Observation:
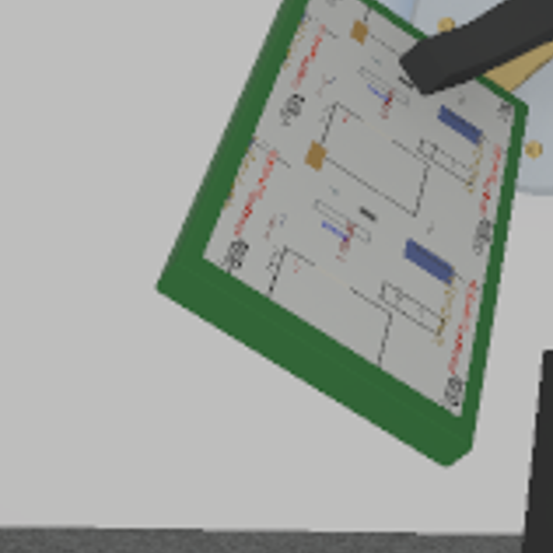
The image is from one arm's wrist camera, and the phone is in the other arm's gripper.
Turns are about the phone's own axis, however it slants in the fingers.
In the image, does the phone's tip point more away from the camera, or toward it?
toward
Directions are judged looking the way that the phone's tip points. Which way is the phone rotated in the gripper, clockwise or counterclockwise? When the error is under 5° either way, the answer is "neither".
clockwise
